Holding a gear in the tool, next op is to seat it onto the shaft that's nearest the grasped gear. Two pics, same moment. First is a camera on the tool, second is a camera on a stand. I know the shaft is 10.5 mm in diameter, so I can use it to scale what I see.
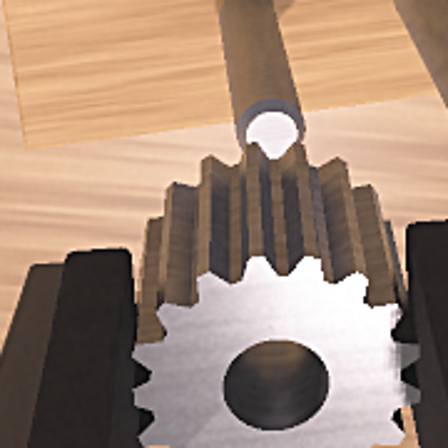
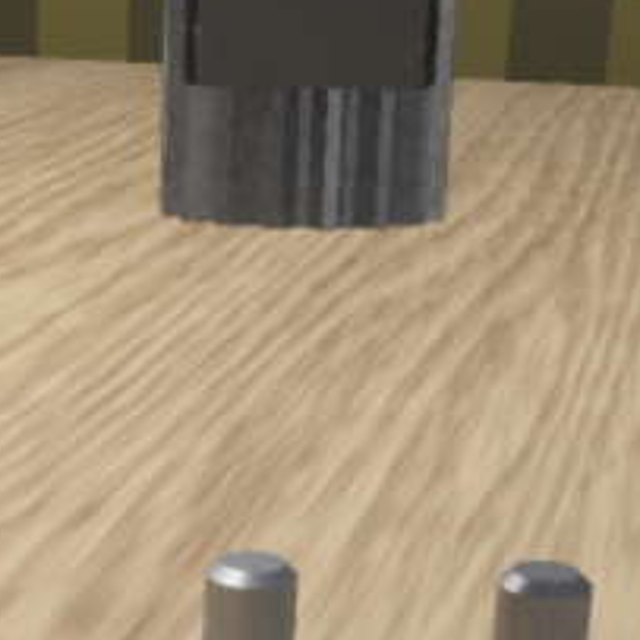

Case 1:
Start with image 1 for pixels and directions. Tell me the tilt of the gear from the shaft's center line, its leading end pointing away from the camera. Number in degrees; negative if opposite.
0
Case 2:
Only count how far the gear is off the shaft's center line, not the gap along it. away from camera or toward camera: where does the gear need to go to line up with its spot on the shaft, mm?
away from camera, 3.8 mm
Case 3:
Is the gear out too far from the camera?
No
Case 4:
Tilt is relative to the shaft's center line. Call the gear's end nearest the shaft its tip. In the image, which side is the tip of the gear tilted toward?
Right
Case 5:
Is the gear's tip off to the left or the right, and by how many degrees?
The right, 4°
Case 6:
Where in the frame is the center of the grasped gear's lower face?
(268, 255)
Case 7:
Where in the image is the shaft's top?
(271, 135)
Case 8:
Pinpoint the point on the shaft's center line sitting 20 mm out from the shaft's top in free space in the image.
(286, 202)
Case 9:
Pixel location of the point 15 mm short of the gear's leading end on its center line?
(273, 332)
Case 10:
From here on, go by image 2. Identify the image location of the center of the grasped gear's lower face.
(301, 214)
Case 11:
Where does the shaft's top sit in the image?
(252, 561)
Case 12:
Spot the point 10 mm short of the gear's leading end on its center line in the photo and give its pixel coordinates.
(305, 118)
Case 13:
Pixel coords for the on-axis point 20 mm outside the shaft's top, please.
(261, 385)
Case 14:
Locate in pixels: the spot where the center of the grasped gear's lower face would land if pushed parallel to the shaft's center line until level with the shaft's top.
(283, 551)
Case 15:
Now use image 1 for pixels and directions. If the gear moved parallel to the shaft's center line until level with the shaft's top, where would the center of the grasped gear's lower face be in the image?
(245, 117)
